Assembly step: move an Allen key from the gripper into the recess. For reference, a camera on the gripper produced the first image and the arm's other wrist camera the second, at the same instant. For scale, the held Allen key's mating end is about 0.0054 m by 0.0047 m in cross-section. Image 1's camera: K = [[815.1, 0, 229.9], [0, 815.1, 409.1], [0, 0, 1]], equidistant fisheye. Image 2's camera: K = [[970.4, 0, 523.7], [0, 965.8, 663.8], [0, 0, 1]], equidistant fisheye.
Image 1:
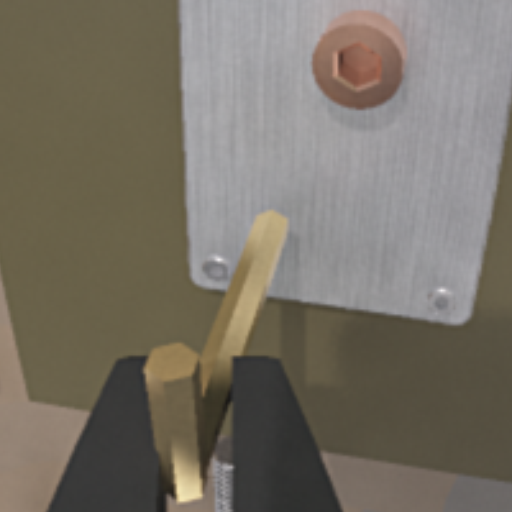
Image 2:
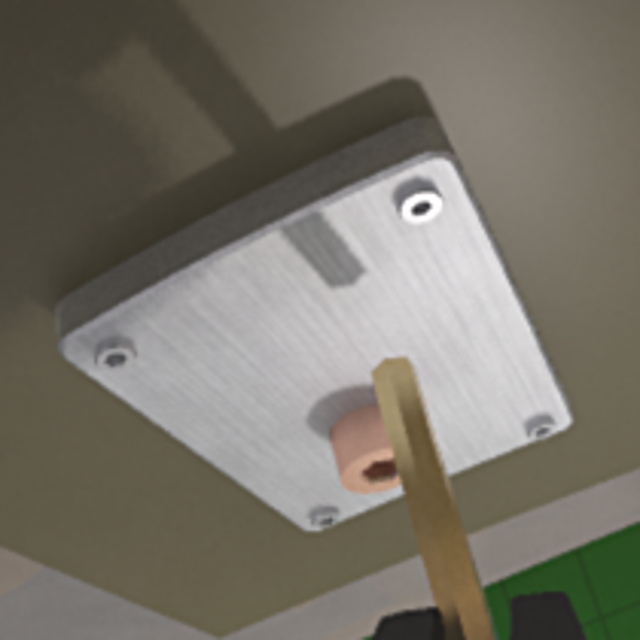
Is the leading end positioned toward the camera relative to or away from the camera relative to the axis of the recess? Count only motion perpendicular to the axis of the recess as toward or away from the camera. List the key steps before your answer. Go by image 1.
Image 1: leading end at [272, 223], recess at [357, 67]
Image 2: leading end at [392, 368], recess at [383, 471]
Let g be the gap along the axis, d the offset away from image 1's camera, and s the offset to the right in image 1
s ≈ -3.0 mm
In image 1 it looks 26.3 mm out along the axis: 0.34 g + 0.94 d + 0.04 s = 26.3
In image 2 it looks -11.4 mm out along the axis: 0.88 g - 0.47 d - 0.02 s = -11.4
Solving: g = 1.7 mm, d = 27.5 mm
Answer: away
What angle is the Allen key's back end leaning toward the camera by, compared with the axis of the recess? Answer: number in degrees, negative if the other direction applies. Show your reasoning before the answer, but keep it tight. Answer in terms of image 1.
Leading end at [272, 223]
50 mm back along its center line: [177, 486]
If it were straight, that would be at [174, 461]
The difference has a component of 23.7 px away from the camera
At about 5.92 px/mm, that's 23.7 / 5.92 = 4.0 mm
Its back end leans asin(4.0 / 50) = 5° that way, so its leading end points toward the camera
Answer: -5
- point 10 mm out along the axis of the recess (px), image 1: [348, 92]
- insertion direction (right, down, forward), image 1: [0.24, -0.67, 0.70]
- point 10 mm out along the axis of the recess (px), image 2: [401, 532]
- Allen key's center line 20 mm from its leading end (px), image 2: [433, 509]
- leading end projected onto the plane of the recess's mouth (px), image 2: [389, 357]
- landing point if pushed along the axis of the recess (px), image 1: [274, 218]
